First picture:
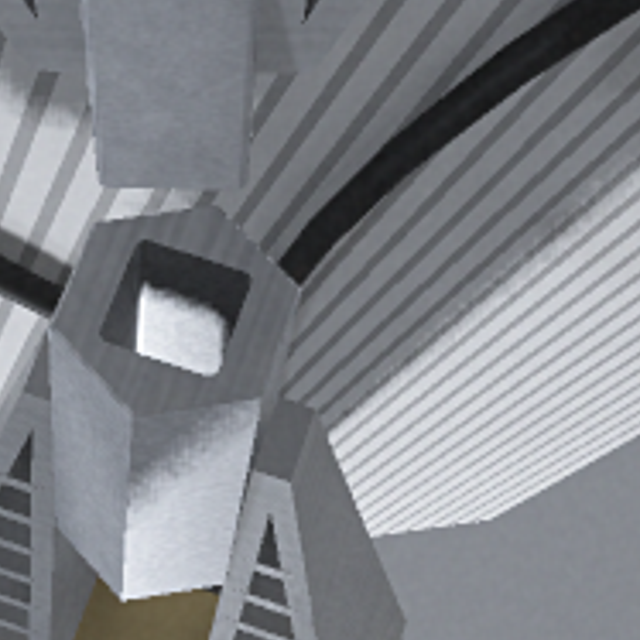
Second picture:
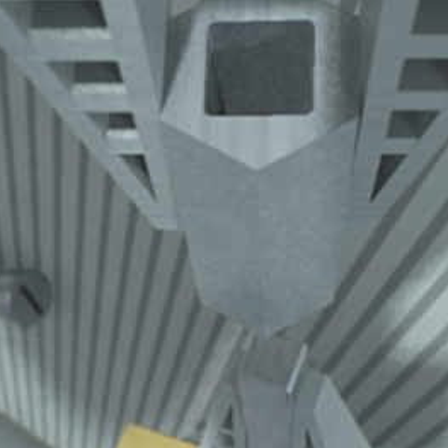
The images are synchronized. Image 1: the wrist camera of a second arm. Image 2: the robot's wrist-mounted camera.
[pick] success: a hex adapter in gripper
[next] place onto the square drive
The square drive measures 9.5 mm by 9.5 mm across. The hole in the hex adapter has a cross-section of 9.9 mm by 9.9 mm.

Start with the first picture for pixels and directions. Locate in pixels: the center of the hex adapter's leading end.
x=176, y=306
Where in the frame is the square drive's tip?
x=174, y=127
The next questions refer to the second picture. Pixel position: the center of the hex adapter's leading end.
x=267, y=267
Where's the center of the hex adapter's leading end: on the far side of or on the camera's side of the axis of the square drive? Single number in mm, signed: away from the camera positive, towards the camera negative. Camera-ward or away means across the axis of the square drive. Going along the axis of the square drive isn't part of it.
-0.1
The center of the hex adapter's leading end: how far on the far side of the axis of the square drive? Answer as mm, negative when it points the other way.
-0.1
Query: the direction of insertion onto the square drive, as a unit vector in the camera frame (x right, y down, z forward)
[0.09, 0.35, 0.93]
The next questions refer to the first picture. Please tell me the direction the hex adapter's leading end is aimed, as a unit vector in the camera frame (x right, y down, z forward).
[0.02, -0.41, -0.91]
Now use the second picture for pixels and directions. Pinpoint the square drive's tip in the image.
x=272, y=358
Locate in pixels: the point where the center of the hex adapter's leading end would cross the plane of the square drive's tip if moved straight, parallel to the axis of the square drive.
x=272, y=359
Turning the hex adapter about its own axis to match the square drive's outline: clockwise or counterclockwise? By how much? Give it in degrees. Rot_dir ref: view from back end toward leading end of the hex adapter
18.1 degrees clockwise
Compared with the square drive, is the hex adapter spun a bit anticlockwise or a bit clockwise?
anticlockwise
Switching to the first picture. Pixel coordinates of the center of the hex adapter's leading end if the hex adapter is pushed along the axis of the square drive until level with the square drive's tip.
x=173, y=127
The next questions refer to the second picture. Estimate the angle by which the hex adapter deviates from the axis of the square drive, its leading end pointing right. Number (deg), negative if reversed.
-0.5
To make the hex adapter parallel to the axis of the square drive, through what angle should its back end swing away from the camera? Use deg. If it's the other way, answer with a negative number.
6.3
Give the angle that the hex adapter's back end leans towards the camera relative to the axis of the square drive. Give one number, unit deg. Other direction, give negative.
6.3
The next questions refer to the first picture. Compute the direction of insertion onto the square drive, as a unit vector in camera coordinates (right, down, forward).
[-0.03, -0.32, -0.95]
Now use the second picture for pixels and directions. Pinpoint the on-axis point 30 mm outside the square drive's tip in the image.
x=266, y=263
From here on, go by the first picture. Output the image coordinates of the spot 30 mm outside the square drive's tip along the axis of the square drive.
x=176, y=310
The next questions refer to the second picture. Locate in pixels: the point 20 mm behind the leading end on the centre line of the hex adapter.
x=264, y=193
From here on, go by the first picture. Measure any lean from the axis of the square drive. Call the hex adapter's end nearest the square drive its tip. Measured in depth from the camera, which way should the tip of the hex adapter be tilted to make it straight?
Toward the camera
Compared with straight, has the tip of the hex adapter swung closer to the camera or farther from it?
farther
